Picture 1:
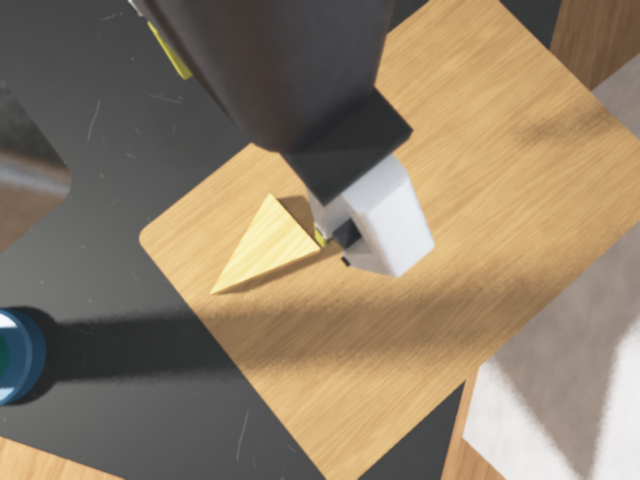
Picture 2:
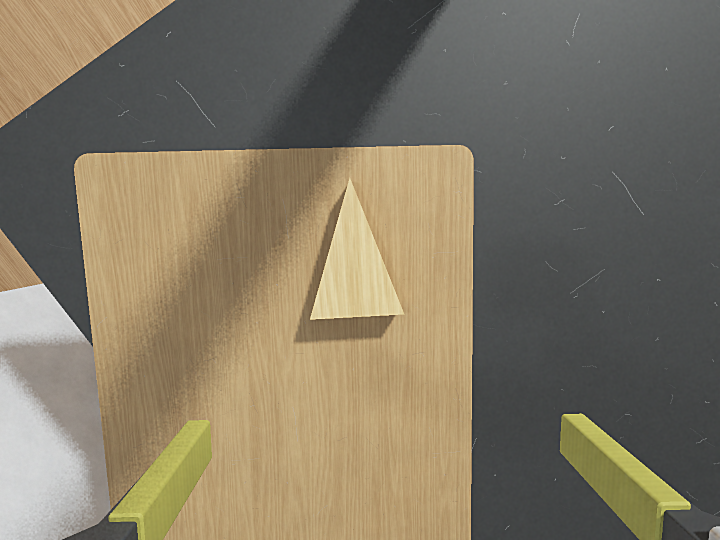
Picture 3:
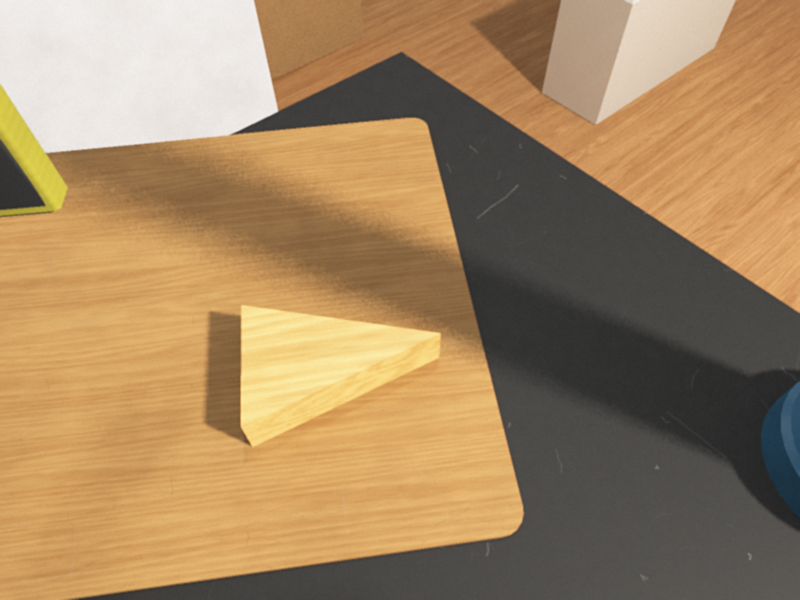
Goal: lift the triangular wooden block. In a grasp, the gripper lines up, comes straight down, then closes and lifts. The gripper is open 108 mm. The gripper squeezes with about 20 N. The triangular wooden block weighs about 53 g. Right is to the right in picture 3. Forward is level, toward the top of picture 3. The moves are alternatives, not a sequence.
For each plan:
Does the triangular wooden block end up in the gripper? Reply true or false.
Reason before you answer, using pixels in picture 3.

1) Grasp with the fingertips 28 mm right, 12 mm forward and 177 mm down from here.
Open fingertips: (306, 272) and (310, 456)
Their height above the table: 22 mm
Way in: clear.
The fingers overlap it by 3 mm from their tips.
Width at the pads: 50 mm
Once gripped, the pads press on it about 20° from head-on.
Weight: about 53 g
Center of mass: (312, 364), 1 mm horizontally from the middle of where it's gripped
The pads can hold that.
Answer: true

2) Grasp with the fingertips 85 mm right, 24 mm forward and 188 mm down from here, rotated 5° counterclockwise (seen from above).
Open fingertips: (399, 267) and (444, 438)
Their height above the table: 11 mm
Way in: clear.
The fingers overlap it by 14 mm from their tips.
Width at the pads: 10 mm
Once gripped, the pads press on it about 20° from head-on.
Weight: about 53 g
Center of mass: (312, 364), 57 mm horizontally from the middle of where it's gripped
The pads can hold that.
Answer: true

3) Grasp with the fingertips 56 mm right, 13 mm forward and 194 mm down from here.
Open fingertips: (358, 288) and (374, 467)
Their height above the table: 5 mm
Way in: clear.
The fingers overlap it by 20 mm from their tips.
Width at the pads: 30 mm
Once gripped, the pads press on it about 20° from head-on.
Weight: about 53 g
Center of mass: (312, 364), 27 mm horizontally from the middle of where it's gripped
The pads can hold that.
Answer: true
